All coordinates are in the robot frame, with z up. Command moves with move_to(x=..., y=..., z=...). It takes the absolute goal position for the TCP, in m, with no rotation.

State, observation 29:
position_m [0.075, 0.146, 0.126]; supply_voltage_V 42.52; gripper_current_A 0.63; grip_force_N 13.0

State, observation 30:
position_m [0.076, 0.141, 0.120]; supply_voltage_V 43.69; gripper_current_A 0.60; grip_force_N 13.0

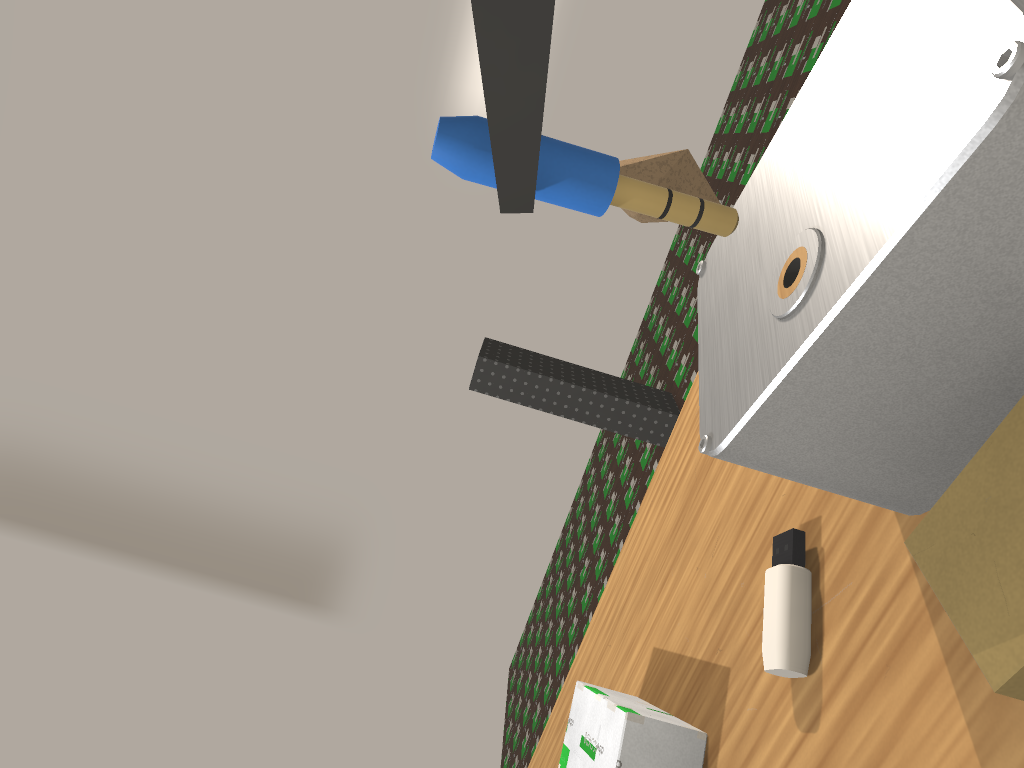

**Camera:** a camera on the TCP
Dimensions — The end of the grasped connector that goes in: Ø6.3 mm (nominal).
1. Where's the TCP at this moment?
[0.076, 0.141, 0.120]
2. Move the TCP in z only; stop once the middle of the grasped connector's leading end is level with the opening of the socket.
move_to(x=0.076, y=0.141, z=0.104)
